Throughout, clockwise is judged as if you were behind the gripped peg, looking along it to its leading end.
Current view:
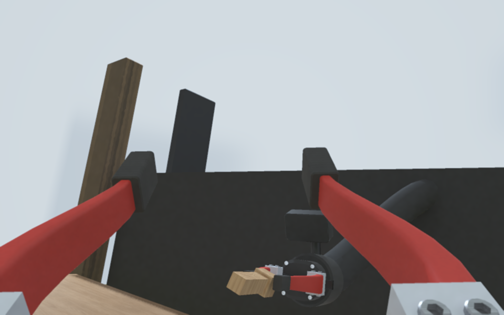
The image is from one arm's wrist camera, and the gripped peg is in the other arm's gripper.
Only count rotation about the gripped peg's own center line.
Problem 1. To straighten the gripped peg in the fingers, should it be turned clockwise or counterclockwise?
Clockwise
